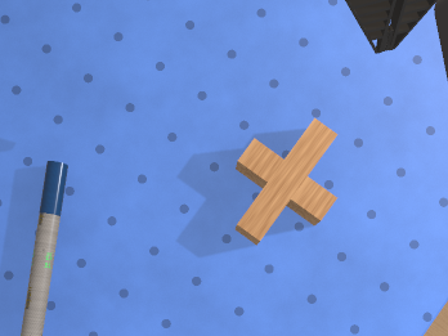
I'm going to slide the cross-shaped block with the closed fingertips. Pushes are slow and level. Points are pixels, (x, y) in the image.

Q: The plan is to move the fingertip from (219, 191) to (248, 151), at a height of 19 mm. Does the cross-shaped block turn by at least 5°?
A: Yes.
